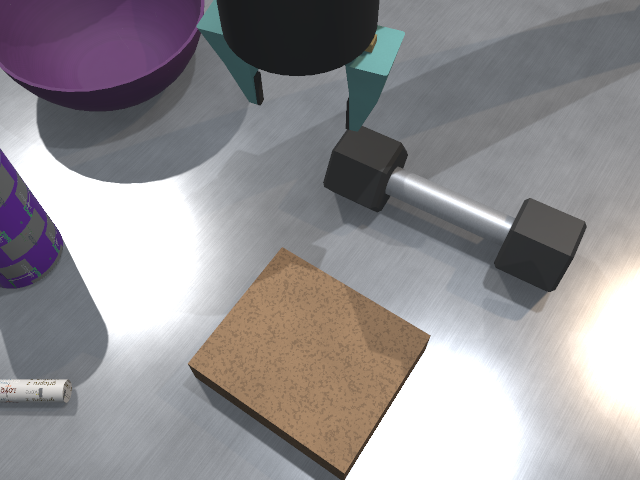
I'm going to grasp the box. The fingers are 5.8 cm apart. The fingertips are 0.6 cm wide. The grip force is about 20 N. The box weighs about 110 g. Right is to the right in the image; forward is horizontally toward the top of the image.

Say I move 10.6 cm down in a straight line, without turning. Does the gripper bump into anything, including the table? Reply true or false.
false
